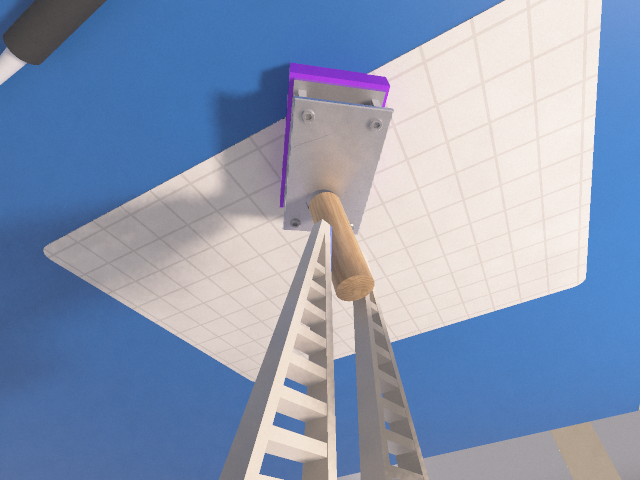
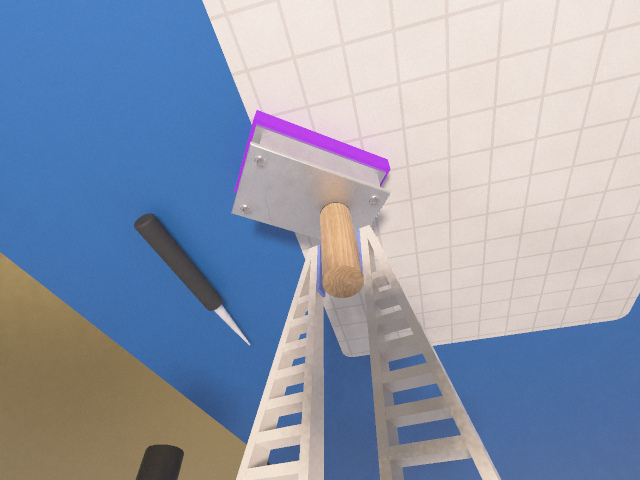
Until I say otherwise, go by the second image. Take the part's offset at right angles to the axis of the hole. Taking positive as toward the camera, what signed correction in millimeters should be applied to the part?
-1 mm
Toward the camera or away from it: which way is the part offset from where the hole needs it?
Toward
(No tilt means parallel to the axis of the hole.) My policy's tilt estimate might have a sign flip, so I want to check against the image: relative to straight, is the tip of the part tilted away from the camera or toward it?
The tip is tilted away from the camera.
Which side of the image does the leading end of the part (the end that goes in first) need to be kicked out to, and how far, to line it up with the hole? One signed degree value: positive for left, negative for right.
-2°
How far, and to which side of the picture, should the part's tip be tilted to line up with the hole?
2° to the right
